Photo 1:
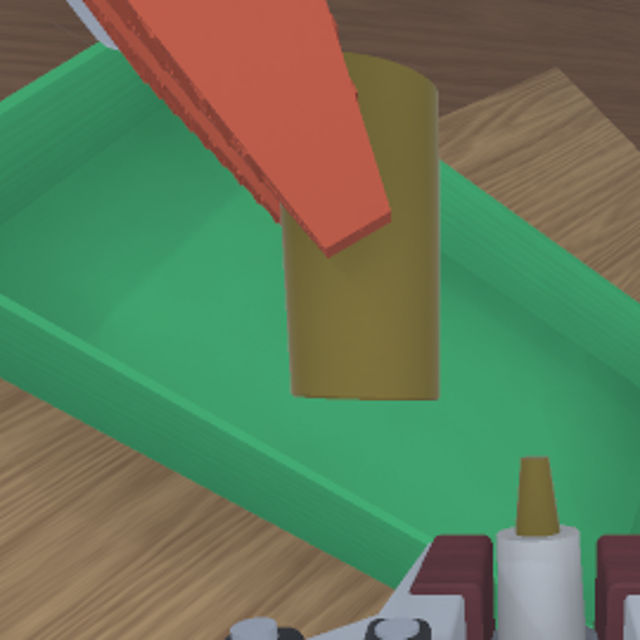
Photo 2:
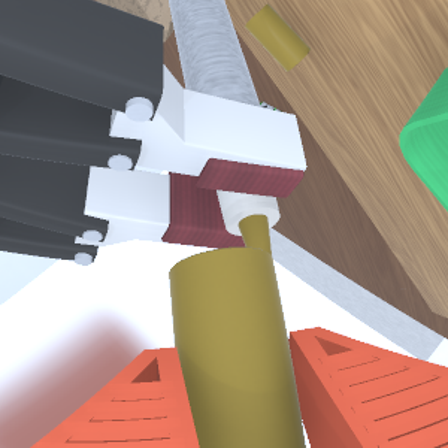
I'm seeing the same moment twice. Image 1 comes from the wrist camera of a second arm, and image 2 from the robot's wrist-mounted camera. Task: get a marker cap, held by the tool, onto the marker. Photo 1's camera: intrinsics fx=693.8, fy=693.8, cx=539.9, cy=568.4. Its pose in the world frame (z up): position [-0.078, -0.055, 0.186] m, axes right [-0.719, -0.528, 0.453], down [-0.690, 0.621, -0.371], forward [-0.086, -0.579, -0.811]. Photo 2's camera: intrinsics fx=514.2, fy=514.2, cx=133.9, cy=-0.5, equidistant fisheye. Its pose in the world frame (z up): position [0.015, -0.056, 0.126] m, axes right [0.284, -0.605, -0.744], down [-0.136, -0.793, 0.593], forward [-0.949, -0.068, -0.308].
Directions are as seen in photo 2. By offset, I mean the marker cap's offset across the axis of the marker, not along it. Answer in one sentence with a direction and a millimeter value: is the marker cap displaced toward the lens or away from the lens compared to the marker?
It is displaced 25.0 mm toward the lens.
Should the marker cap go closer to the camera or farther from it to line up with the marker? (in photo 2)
Farther
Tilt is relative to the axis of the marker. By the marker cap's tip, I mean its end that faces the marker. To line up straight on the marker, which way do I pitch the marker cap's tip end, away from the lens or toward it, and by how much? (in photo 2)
Away from the lens, 4°
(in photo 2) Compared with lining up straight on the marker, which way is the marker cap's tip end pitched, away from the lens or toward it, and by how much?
Toward the lens, 4°
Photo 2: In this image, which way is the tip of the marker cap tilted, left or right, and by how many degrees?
Right, 2 degrees
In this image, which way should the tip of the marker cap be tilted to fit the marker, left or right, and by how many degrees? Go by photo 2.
Left, 2 degrees
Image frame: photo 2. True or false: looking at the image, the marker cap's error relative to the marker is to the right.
False
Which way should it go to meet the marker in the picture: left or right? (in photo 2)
Right
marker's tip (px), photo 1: (534, 457)
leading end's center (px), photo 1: (367, 398)
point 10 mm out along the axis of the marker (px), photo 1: (531, 385)
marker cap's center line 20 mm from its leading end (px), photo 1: (361, 208)
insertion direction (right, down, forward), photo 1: [0.04, 0.97, 0.25]
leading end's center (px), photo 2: (220, 267)
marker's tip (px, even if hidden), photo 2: (263, 265)
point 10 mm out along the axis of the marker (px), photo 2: (272, 308)
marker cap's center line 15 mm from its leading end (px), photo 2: (232, 355)
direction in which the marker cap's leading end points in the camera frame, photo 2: [-0.04, -0.63, 0.78]
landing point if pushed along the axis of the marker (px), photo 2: (212, 218)
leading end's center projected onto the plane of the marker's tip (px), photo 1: (375, 478)
